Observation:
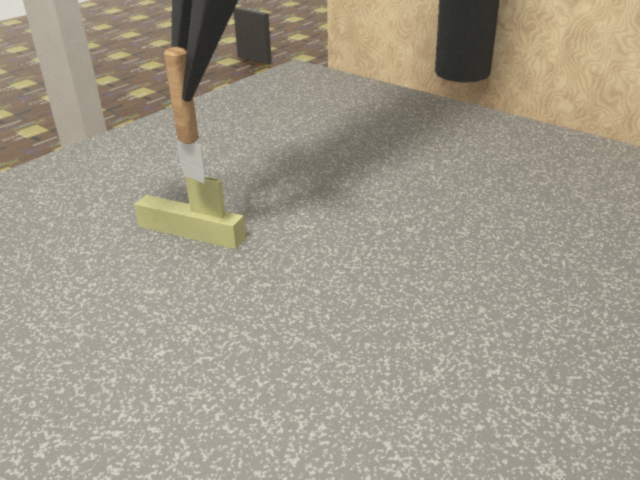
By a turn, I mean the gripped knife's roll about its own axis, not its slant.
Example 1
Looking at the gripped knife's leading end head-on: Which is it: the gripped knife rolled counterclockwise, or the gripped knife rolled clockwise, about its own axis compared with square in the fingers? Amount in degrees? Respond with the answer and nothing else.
clockwise, 22°
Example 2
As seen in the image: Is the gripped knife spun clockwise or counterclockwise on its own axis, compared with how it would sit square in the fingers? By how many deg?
counterclockwise, 22°
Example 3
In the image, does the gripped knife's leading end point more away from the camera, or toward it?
away
